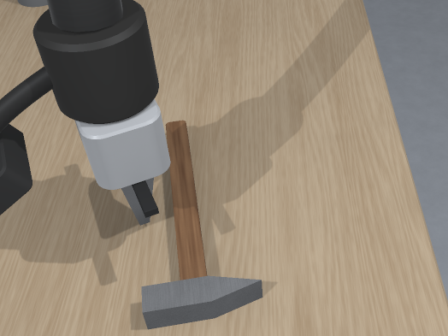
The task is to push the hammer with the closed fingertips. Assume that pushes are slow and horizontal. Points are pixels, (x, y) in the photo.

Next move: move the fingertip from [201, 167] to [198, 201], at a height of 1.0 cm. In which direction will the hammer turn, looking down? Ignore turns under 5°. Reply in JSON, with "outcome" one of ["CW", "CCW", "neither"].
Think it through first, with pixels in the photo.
In the photo, it goes mostly down.
The center of mass is at [191, 284].
The push's line passes through the center of mass.
Pushing down, through the center of mass, slides it with almost no turn.
Answer: {"outcome": "neither"}
